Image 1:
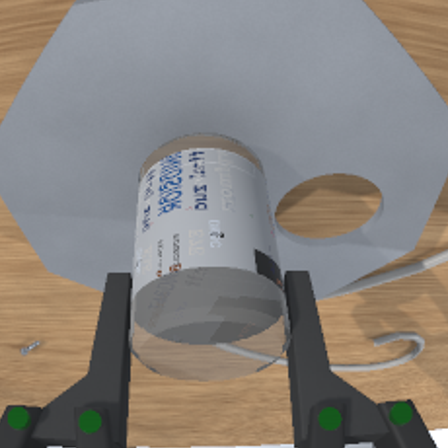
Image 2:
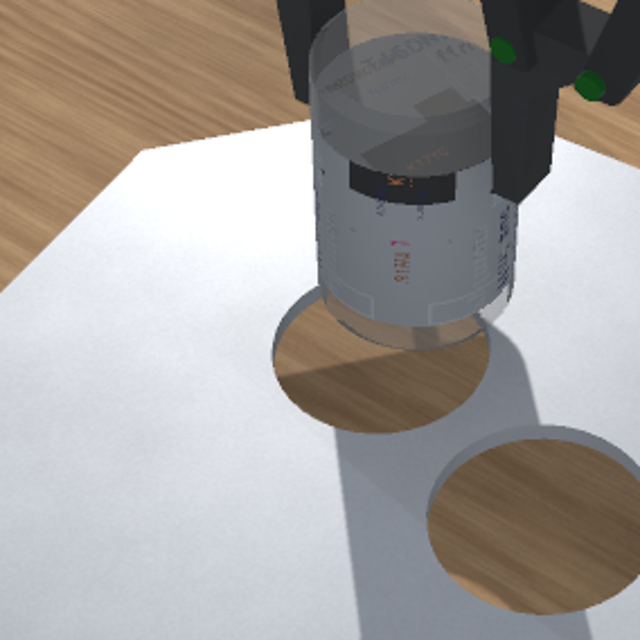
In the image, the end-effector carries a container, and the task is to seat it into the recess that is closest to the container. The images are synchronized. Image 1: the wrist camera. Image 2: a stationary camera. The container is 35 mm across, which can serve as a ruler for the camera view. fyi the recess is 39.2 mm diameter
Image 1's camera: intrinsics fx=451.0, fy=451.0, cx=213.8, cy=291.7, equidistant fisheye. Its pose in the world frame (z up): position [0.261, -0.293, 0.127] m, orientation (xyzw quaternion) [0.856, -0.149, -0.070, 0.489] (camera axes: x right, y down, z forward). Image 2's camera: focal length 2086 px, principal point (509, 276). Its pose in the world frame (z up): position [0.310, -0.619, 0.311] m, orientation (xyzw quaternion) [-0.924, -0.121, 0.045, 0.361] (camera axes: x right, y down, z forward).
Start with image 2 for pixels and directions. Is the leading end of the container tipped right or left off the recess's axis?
Left
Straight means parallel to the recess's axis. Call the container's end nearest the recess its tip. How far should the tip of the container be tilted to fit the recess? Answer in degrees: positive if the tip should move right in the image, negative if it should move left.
+2°
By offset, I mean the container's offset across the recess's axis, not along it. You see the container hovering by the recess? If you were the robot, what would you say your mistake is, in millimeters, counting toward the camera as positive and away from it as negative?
-8.0 mm
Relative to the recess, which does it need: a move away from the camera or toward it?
toward
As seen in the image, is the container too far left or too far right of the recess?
Too far right
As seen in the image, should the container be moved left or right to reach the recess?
Left
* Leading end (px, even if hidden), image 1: (202, 176)
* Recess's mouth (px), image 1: (201, 183)
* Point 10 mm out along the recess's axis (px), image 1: (201, 207)
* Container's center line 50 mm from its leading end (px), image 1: (209, 335)
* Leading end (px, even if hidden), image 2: (416, 284)
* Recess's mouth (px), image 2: (381, 348)
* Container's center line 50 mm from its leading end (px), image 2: (417, 74)
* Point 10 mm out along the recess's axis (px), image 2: (378, 310)
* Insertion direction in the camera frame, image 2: [0.00, 0.68, 0.74]
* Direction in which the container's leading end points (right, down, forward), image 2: [-0.04, 0.68, 0.73]
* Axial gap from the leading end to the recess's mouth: 0.77 cm
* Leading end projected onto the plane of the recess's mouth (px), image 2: (417, 312)
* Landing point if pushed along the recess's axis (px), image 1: (202, 158)
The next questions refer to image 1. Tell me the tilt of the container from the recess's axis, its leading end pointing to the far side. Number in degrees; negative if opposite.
1
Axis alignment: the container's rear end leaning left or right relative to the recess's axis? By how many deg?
Right, 1°
